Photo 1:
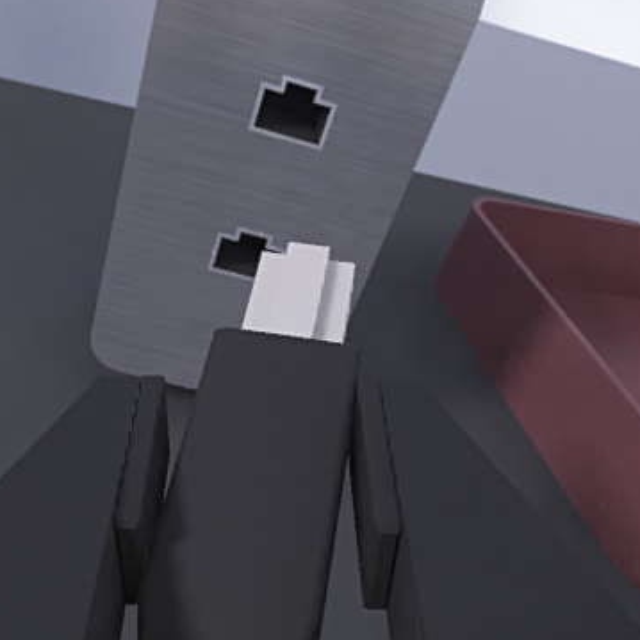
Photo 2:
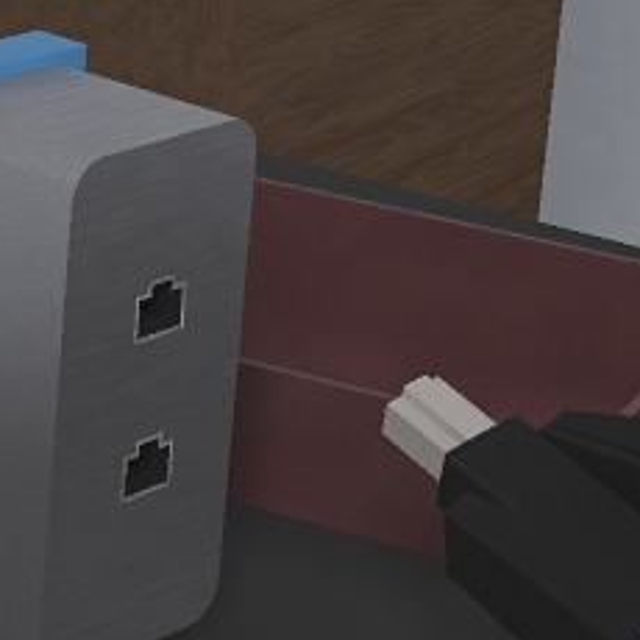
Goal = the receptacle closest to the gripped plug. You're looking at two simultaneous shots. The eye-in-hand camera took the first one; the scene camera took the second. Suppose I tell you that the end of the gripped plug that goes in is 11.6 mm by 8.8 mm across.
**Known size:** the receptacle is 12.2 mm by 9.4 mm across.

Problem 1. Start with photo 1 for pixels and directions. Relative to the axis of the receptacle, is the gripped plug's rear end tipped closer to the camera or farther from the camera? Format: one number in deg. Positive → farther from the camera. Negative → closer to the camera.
14
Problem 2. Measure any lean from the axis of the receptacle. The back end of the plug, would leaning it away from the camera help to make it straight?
No
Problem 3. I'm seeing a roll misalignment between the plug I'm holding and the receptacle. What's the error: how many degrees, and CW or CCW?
15° CCW
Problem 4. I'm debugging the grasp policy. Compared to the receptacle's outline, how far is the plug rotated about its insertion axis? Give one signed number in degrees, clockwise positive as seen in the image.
-15°
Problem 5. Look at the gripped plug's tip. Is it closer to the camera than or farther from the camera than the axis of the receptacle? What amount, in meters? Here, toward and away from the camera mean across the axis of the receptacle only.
0.0011 m farther
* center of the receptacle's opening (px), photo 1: (292, 117)
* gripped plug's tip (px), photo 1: (307, 274)
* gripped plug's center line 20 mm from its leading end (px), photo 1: (280, 400)
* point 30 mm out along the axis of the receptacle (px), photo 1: (295, 192)
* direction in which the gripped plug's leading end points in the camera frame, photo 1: [0.19, -0.79, 0.59]
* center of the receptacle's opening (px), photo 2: (160, 312)
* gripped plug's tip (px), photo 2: (409, 404)
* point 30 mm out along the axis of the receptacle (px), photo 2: (298, 363)
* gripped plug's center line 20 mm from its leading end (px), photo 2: (497, 476)
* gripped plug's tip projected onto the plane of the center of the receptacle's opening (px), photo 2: (164, 314)
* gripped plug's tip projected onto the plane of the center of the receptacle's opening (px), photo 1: (298, 122)
